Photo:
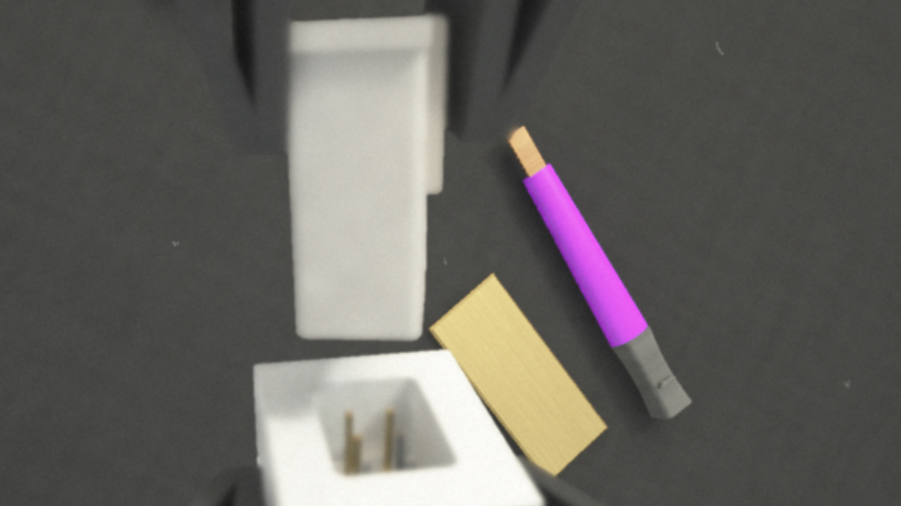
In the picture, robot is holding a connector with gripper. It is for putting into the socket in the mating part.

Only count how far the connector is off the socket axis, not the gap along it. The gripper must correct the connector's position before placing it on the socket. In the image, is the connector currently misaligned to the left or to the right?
To the left

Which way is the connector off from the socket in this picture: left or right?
left

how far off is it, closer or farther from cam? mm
farther, 5 mm

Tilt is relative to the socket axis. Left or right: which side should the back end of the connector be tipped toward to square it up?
Right

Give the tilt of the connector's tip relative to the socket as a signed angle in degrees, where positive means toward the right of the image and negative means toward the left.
+2°

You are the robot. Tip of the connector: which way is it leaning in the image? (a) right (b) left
a

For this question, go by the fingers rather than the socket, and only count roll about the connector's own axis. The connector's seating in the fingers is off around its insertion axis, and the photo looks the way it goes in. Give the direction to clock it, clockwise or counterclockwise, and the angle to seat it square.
counterclockwise, 21°

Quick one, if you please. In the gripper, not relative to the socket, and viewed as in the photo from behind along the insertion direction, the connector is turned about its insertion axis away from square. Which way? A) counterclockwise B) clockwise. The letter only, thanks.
B

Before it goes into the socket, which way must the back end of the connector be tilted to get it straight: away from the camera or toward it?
The back end must be tilted 6° toward the camera.

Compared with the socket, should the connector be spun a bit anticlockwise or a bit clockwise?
anticlockwise

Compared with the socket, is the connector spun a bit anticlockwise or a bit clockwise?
clockwise
